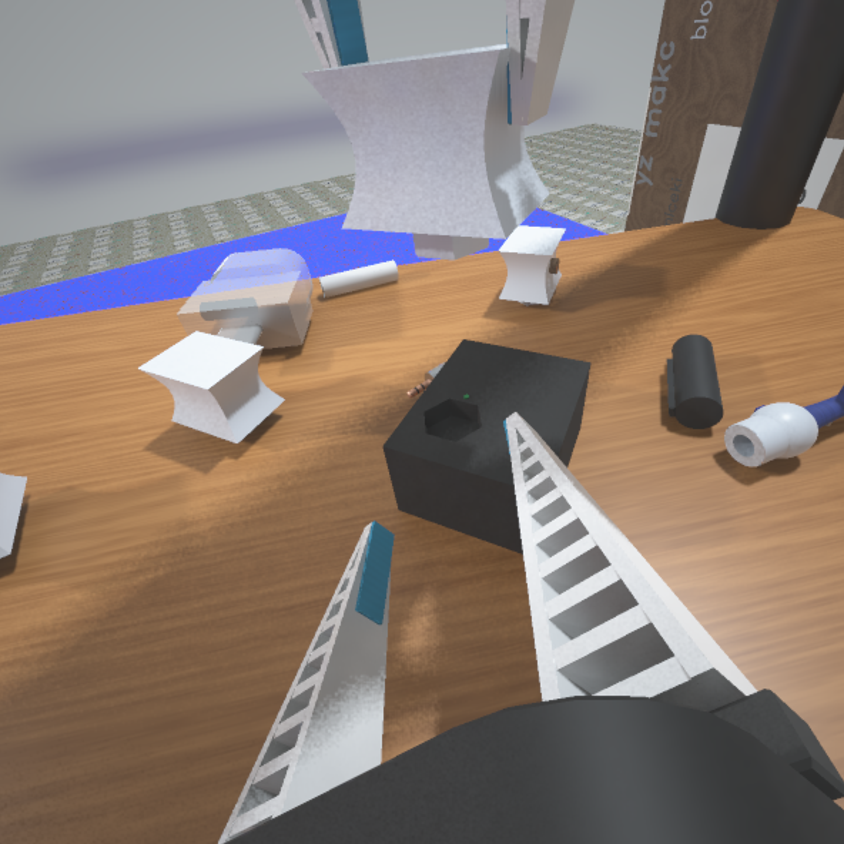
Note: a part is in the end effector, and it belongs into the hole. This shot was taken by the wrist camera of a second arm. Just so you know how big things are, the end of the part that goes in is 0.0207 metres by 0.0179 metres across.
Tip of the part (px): (451, 245)
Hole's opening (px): (452, 419)
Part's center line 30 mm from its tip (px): (436, 104)
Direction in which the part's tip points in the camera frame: [0.11, 0.78, 0.62]
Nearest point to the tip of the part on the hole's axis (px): (435, 244)

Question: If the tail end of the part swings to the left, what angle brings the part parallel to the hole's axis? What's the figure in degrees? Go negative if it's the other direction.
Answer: -2

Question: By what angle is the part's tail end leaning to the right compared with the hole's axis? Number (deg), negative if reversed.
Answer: -2

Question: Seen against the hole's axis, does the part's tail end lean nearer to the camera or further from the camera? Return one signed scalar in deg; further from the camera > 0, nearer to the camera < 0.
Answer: 1

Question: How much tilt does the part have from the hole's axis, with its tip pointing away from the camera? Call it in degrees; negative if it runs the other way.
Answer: -1

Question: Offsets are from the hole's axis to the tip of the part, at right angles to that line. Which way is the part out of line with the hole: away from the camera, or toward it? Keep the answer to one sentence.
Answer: It is out of line toward the camera.
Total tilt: 2 degrees
